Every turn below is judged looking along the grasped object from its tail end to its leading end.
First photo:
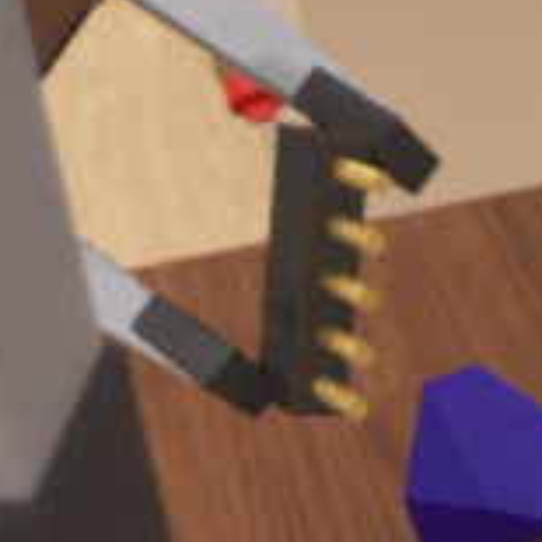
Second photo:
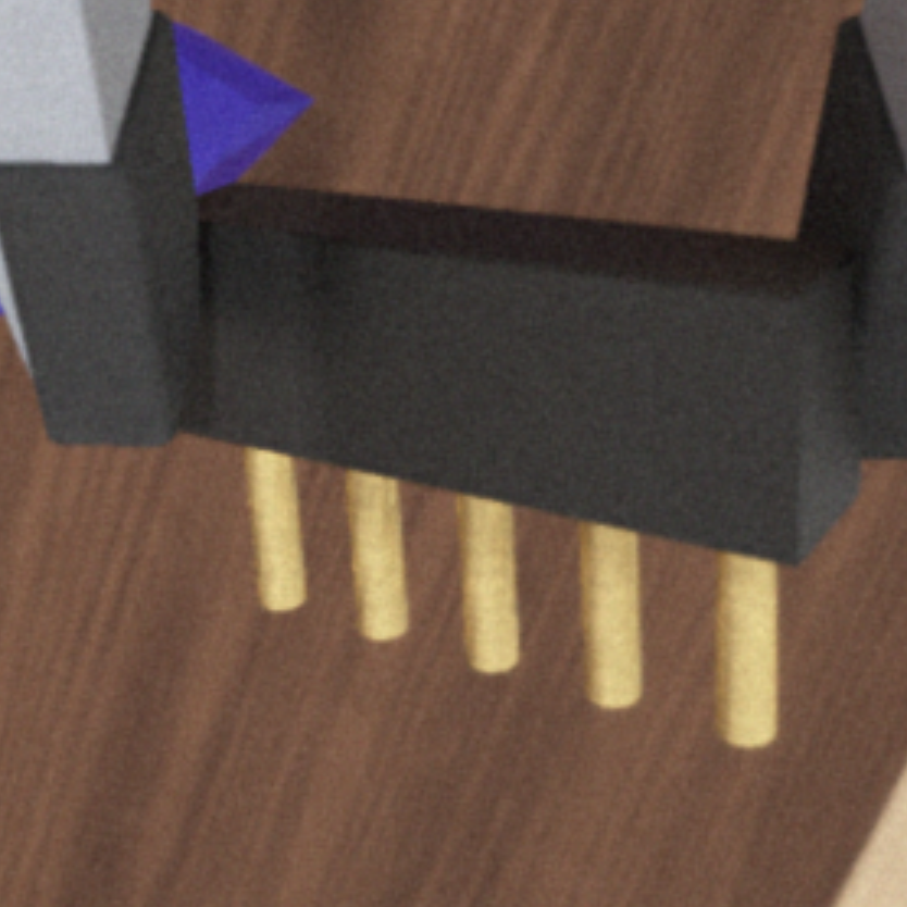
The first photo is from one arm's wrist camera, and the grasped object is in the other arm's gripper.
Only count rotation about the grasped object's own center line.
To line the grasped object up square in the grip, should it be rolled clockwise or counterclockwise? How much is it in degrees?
31 degrees counterclockwise
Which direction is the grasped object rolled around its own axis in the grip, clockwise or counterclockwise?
Clockwise
